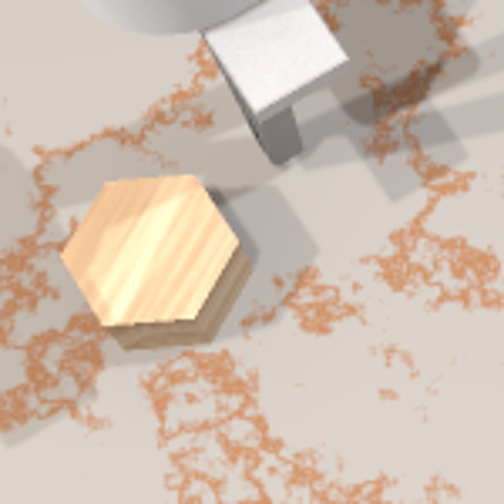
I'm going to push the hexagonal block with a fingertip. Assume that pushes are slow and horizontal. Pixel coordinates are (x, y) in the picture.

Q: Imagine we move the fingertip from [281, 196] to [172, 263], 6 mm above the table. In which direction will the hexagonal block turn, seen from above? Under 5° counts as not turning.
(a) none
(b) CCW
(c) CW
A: a
